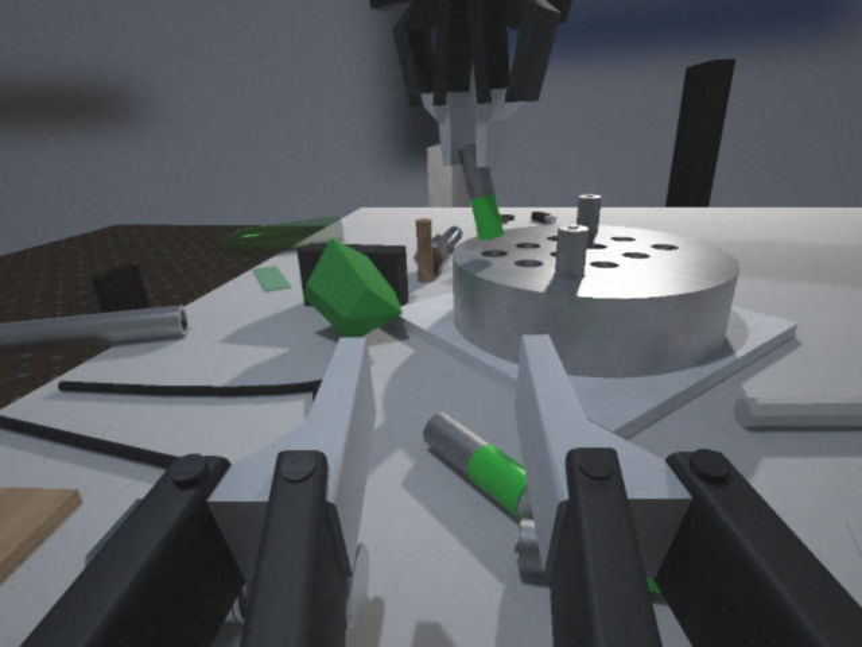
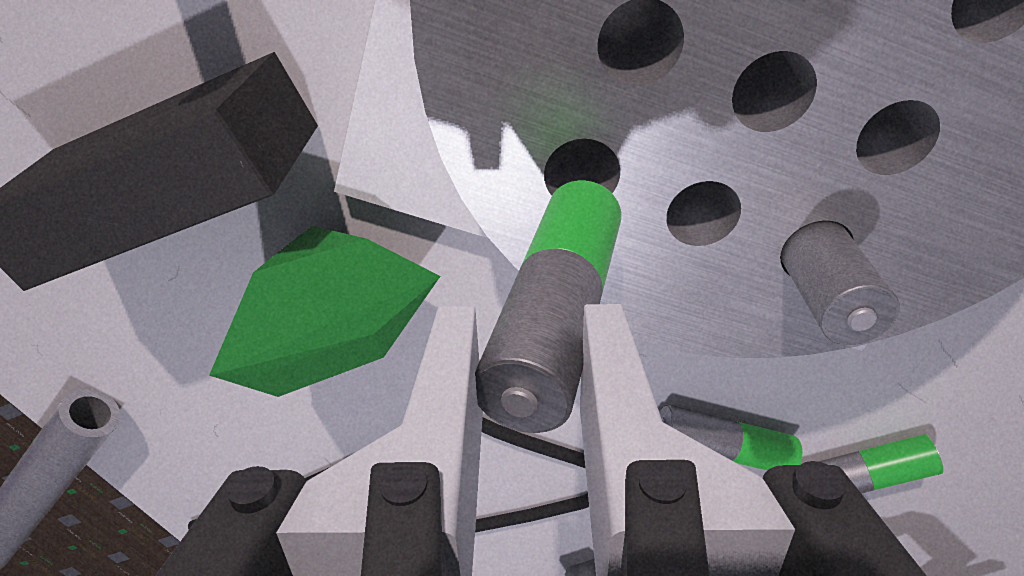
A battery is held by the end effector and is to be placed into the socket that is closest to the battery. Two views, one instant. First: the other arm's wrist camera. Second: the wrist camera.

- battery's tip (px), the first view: [491, 237]
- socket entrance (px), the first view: [494, 253]
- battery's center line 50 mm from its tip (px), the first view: [471, 146]
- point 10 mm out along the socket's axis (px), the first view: [494, 236]
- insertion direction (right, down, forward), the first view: [0.03, 0.92, 0.39]
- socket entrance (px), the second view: [582, 174]
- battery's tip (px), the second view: [584, 212]
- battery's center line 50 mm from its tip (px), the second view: [520, 398]
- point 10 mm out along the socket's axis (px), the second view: [585, 197]
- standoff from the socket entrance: 0.010 m
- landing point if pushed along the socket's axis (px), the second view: [580, 189]
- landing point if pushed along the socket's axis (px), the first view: [491, 254]

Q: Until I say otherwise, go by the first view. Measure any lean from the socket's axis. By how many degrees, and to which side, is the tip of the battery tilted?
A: 14° to the right

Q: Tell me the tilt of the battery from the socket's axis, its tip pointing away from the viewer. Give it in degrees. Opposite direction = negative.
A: -5

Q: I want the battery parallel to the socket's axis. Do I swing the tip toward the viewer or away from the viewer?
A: away

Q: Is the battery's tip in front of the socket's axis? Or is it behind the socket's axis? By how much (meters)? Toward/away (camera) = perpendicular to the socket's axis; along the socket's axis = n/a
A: in front, 0.003 m

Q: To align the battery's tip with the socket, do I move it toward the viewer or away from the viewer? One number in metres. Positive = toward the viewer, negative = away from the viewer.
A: -0.003

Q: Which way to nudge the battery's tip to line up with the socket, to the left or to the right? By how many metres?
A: right, 0.002 m

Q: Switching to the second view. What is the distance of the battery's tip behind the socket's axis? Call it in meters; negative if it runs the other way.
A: 0.003

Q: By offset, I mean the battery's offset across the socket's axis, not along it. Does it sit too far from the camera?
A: Yes.
